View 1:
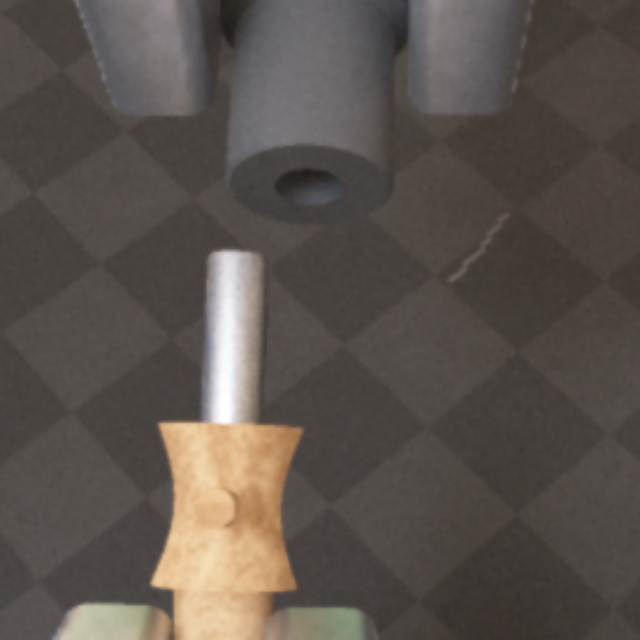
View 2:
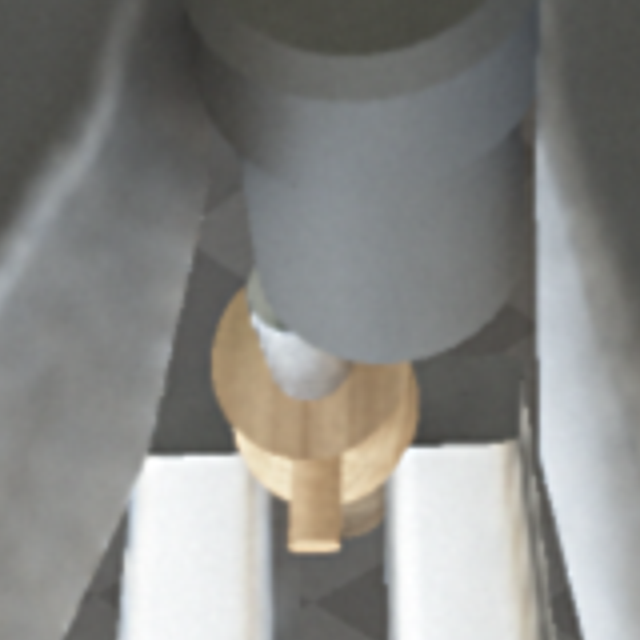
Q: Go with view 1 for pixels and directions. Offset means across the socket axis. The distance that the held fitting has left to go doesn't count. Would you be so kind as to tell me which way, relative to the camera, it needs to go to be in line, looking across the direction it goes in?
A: Toward the camera
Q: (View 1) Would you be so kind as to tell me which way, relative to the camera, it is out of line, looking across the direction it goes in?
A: Away from the camera
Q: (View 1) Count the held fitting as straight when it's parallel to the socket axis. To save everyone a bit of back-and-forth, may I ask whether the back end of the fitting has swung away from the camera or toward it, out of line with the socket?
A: Away
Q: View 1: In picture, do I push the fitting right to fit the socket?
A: Yes
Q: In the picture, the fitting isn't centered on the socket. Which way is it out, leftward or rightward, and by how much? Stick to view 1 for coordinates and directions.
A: Leftward, 5.9 mm
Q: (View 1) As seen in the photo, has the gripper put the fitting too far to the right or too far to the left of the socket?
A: It has put it too far to the left.
